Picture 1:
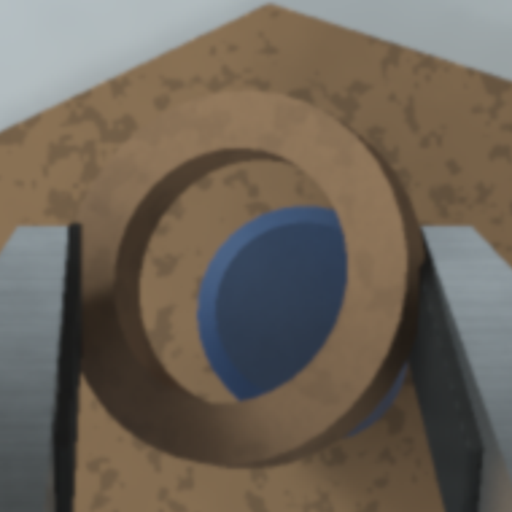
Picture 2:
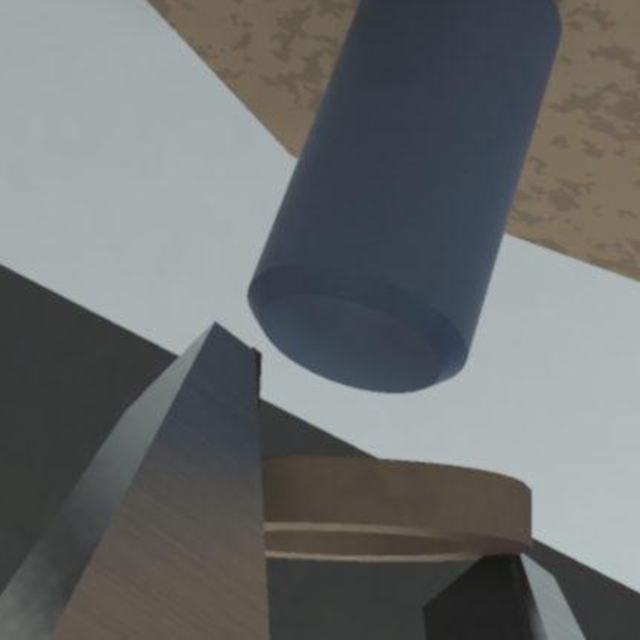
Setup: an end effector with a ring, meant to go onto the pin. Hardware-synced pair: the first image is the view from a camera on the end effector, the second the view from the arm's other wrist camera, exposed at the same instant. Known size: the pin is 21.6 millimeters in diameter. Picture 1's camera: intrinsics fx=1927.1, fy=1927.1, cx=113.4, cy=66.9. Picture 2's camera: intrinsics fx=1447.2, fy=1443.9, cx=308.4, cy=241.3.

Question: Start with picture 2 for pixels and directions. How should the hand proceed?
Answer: Swing the ring's tail end 17° left and 12° to the near side, pivoting on its leading end. Move the ring 3.3 mm left and 3.3 mm to the near side. Then push it straight on.
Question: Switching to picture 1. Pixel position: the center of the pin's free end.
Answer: (304, 310)
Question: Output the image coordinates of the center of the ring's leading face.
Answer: (251, 282)
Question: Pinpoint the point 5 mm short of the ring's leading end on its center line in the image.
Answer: (228, 273)
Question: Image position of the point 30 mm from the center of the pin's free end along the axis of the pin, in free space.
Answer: (292, 270)
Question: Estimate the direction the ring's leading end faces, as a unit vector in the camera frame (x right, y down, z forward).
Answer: [0.47, 0.26, 0.85]
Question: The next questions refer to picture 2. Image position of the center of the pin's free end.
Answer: (349, 346)
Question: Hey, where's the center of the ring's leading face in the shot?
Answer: (341, 484)
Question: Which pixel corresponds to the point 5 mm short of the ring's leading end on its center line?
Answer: (340, 540)
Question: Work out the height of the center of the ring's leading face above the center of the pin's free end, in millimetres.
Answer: 11.9 mm
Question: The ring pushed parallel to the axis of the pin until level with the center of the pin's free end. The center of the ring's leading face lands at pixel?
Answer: (378, 371)
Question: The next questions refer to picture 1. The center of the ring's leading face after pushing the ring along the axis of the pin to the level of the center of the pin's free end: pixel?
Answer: (258, 298)
